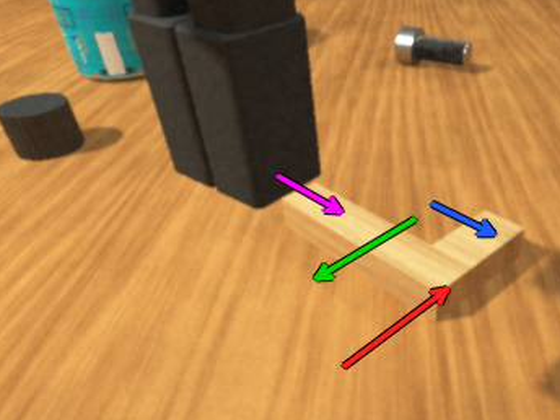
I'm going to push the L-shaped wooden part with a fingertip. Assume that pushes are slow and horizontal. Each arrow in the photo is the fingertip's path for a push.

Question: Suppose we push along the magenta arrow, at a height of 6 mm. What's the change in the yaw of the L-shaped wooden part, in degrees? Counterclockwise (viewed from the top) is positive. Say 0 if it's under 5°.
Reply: 0
